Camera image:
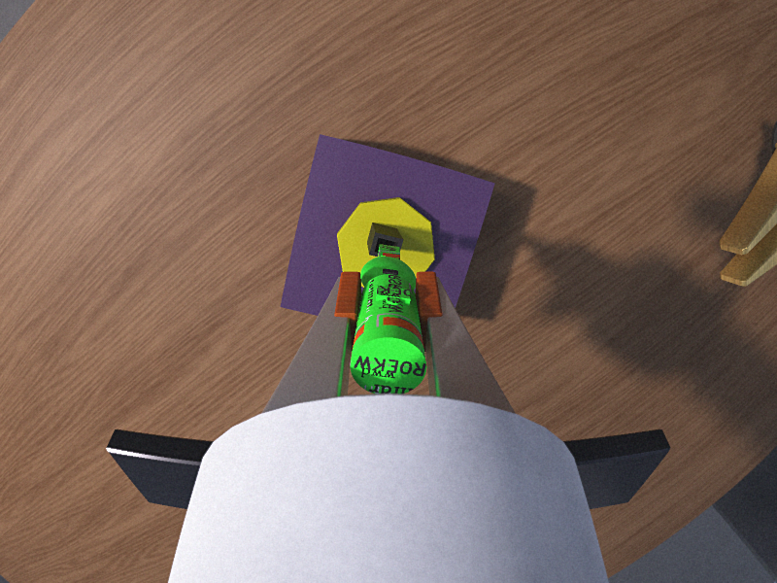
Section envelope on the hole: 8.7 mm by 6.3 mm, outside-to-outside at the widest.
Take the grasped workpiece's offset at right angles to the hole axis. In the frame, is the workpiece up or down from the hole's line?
It's up from the line in the frame.
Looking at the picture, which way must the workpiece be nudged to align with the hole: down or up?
Down
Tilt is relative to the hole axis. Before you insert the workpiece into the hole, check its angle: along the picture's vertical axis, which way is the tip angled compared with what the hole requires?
Up
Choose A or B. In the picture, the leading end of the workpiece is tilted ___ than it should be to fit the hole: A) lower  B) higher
B
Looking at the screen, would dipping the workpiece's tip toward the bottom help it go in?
Yes
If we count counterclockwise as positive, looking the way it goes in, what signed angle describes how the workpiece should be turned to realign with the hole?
-7°
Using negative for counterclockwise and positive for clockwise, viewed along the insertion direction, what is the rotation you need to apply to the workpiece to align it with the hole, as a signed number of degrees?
+7°
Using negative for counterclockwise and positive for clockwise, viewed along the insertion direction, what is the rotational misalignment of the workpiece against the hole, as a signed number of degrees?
-7°
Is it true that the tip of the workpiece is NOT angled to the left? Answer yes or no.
yes
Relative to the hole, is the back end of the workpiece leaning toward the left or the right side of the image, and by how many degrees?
Toward the left side, 5 degrees
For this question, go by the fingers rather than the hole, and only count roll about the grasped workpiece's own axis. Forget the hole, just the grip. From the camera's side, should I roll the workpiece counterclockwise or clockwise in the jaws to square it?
counterclockwise
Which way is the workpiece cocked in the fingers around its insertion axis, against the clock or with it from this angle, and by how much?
With the clock, 9°
